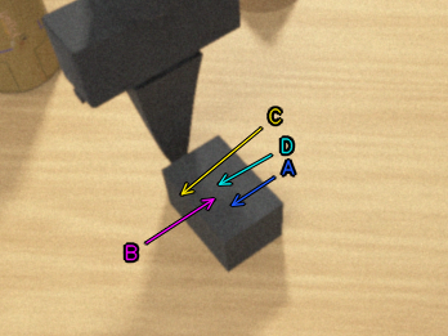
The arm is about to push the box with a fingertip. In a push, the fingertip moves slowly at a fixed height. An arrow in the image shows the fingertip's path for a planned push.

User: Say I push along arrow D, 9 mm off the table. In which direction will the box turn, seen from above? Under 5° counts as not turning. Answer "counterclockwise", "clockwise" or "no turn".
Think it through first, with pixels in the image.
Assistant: The push goes from (271, 155) to (219, 184).
In the image, it goes mostly left.
The center of mass is at (223, 203). Projected to the push's height, it's at (224, 212).
The push's line passes above the center of mass.
Pushing left, above the center of mass, turns it counterclockwise.
Answer: counterclockwise
